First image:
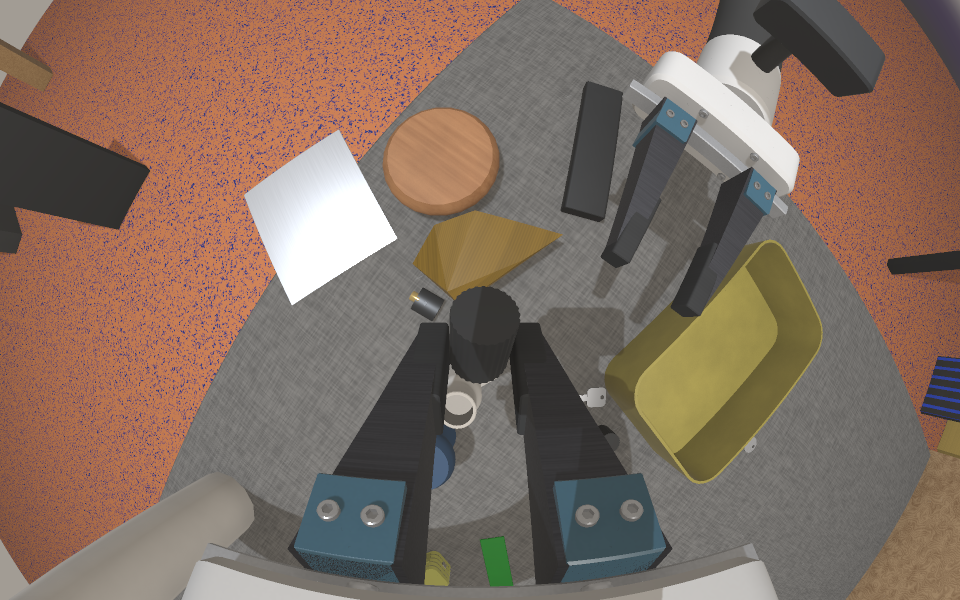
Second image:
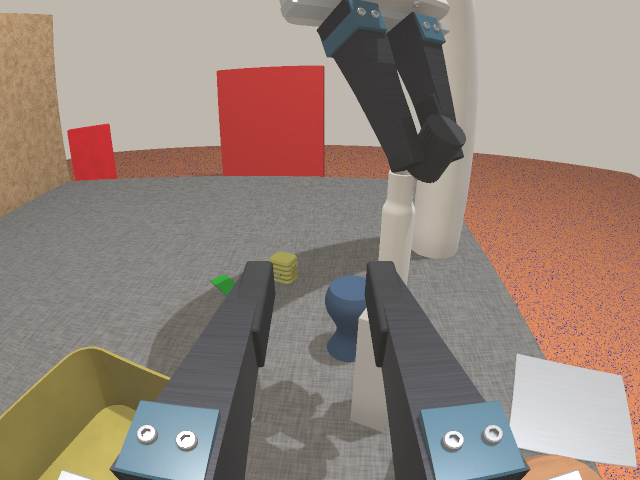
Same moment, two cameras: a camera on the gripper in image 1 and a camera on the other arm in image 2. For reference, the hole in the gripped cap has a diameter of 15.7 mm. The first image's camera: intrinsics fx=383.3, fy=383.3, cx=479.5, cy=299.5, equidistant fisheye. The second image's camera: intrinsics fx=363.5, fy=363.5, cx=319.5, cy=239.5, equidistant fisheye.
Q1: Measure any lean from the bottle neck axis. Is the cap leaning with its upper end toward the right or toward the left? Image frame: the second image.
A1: Its upper end is leaning toward the right.

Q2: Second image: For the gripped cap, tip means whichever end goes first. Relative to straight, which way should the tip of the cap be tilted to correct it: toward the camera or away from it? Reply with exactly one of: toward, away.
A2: toward

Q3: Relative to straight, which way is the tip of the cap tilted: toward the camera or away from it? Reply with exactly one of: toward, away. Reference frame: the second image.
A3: away

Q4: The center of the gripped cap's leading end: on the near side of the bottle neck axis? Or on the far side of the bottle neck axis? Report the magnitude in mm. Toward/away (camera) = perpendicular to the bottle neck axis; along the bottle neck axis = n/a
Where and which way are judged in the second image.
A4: near side, 20.2 mm

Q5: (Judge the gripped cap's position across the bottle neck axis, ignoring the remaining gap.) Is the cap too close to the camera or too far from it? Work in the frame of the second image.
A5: Too close

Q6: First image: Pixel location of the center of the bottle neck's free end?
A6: (456, 410)

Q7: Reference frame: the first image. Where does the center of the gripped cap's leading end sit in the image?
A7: (478, 356)

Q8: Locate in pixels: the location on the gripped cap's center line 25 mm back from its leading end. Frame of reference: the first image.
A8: (484, 316)

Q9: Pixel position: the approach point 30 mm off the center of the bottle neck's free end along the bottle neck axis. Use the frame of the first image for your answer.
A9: (452, 437)

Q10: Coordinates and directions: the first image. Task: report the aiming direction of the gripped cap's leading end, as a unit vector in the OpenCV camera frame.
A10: [-0.08, 0.58, 0.81]

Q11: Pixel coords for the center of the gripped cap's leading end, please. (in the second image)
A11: (421, 167)

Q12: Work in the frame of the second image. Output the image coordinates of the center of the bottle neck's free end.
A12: (401, 172)

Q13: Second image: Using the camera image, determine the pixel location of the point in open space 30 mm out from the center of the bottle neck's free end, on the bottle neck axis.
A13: (405, 118)

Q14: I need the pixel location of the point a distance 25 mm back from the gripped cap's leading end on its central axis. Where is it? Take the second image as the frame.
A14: (445, 131)

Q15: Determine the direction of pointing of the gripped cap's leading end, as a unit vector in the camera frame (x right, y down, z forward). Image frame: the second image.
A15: [-0.25, 0.52, 0.82]

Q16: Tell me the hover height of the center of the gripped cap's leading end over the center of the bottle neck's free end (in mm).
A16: 8.5 mm

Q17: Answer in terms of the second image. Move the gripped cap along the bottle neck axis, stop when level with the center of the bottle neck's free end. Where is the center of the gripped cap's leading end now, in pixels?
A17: (420, 184)

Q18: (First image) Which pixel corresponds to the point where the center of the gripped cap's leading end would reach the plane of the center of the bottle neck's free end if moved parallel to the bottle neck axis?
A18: (478, 353)

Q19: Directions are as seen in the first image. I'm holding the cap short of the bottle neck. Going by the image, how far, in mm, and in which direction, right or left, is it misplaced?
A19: 7.9 mm, right

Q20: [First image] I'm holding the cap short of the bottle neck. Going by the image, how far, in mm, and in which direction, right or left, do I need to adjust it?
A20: 7.9 mm, left
